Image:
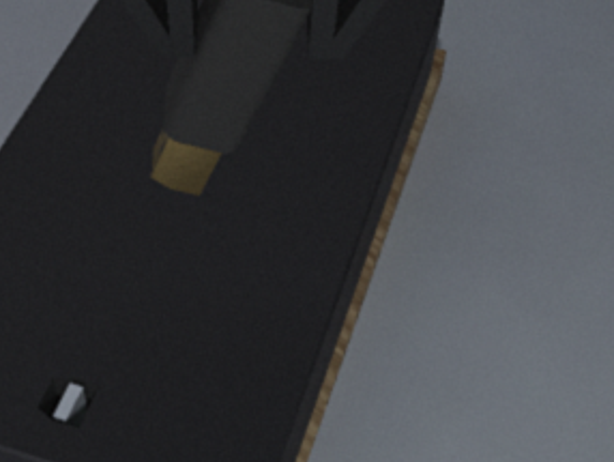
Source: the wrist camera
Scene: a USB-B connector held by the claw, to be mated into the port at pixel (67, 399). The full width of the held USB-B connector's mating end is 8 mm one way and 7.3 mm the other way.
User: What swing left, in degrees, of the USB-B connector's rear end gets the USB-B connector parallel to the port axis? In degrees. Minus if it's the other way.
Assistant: 18

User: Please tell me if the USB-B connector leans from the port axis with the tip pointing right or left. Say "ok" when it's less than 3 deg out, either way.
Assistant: Left

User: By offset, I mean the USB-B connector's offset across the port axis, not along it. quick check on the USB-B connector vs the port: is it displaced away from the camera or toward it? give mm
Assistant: away from the camera, 18.1 mm

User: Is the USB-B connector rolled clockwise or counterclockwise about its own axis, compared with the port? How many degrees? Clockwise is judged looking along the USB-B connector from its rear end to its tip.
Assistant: Counterclockwise, 18 deg

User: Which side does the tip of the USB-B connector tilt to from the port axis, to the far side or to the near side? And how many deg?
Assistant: Far side, 8 deg

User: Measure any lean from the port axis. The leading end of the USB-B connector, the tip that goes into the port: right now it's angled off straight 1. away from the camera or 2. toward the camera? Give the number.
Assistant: 1

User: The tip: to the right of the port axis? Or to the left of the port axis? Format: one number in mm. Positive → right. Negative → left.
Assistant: 21.0
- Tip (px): [176, 169]
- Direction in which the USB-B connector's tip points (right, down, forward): [-0.33, 0.49, 0.81]
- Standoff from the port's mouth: 29.3 mm
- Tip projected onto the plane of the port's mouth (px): [183, 289]
